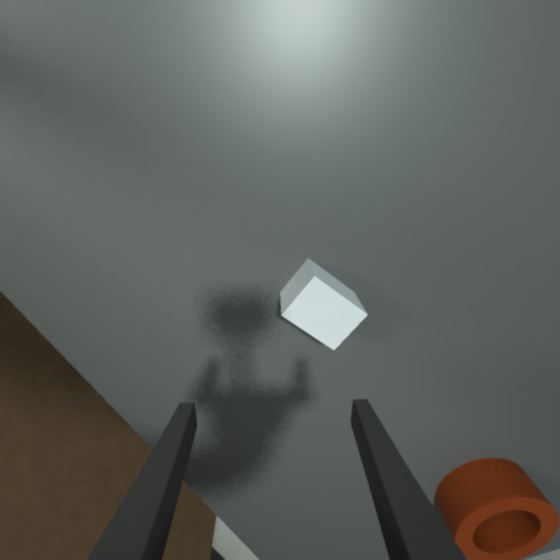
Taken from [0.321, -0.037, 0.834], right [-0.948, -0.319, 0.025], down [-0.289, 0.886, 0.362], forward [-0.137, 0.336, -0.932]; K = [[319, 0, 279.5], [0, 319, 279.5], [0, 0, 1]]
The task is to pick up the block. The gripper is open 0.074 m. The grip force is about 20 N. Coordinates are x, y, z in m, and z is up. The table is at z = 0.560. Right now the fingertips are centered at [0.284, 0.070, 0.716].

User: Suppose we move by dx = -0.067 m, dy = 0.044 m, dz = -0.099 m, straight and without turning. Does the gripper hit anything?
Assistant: No

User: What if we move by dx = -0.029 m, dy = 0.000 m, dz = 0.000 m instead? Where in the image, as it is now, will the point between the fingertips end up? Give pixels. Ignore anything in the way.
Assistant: [330, 426]

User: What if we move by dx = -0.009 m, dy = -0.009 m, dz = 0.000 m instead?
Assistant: [297, 402]
